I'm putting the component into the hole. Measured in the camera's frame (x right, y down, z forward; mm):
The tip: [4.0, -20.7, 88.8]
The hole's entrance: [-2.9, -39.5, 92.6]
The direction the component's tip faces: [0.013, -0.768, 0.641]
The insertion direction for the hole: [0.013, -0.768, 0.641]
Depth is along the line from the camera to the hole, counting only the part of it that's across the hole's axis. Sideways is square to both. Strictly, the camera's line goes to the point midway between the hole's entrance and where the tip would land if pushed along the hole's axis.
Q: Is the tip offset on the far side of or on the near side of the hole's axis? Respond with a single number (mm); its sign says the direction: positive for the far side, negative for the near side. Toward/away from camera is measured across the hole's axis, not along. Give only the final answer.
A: 9.0

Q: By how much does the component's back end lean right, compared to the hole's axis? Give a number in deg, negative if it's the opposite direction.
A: 0

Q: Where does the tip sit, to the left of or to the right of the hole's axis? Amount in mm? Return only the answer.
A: 7.2 mm right
